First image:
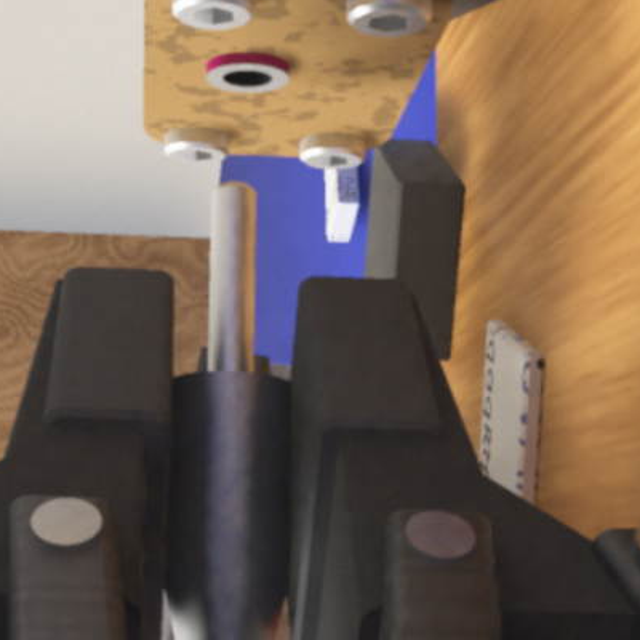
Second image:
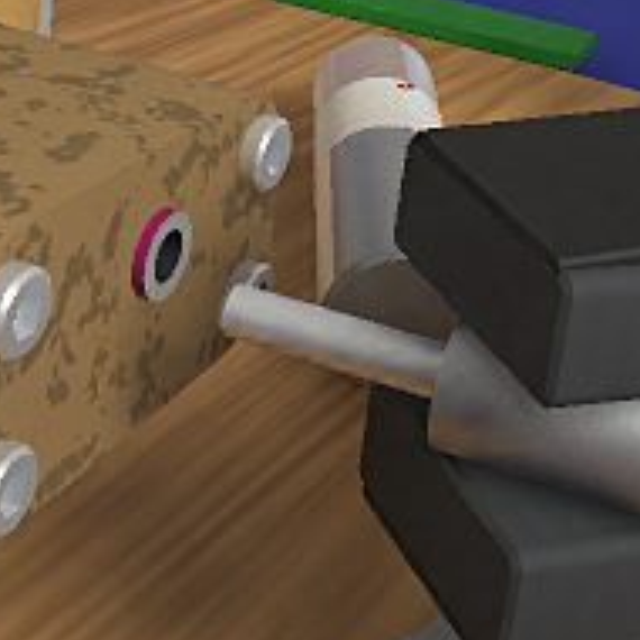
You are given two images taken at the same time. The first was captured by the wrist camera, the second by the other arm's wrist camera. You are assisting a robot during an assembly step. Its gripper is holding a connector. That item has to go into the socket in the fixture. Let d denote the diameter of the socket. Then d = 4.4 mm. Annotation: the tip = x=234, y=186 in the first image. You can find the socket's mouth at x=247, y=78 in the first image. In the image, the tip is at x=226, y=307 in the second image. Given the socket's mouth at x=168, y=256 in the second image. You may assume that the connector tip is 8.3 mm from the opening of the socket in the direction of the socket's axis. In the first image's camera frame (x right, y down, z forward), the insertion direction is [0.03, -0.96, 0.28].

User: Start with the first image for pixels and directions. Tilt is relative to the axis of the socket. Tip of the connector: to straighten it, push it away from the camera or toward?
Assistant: Toward
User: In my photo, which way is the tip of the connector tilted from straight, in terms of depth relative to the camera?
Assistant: Away from the camera
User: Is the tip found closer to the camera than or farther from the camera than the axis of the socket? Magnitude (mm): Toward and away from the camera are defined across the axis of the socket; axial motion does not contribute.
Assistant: farther, 6.0 mm
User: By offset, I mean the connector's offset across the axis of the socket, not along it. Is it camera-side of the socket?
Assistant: No.
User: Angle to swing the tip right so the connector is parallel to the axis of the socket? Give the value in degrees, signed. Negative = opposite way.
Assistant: 0
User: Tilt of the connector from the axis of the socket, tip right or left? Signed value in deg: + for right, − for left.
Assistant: 0
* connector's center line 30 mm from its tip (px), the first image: x=227, y=523
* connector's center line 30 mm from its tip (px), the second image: x=617, y=424
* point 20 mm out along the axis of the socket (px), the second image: x=401, y=329
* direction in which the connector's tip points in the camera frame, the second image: [-0.93, -0.23, 0.27]
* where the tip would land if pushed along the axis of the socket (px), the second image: x=128, y=276
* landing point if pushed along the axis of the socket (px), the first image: x=236, y=100
